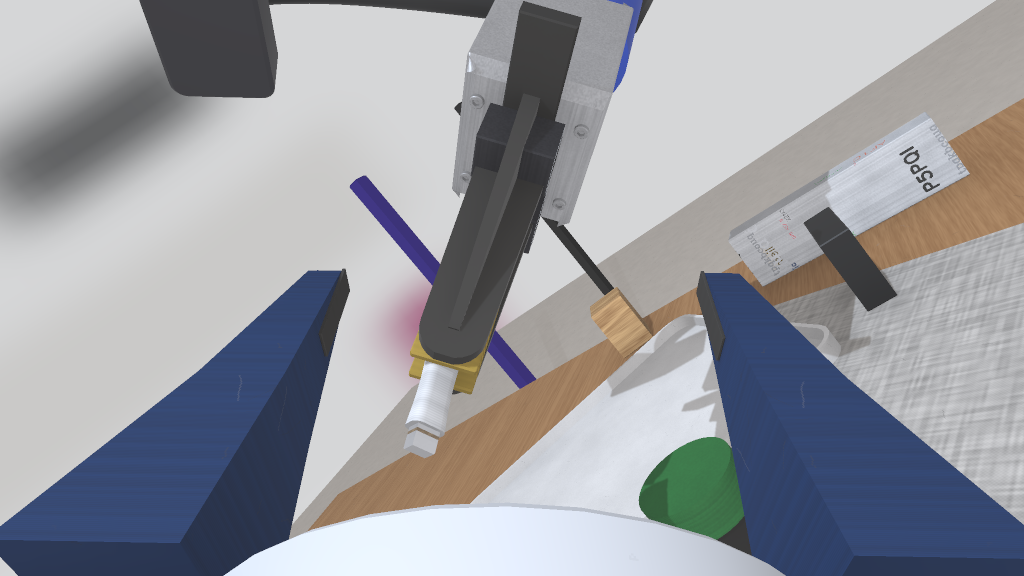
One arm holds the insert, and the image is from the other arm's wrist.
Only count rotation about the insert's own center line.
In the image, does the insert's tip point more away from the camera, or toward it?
toward
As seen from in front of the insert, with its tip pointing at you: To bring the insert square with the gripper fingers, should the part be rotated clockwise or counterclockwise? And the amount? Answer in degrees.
counterclockwise, 29°
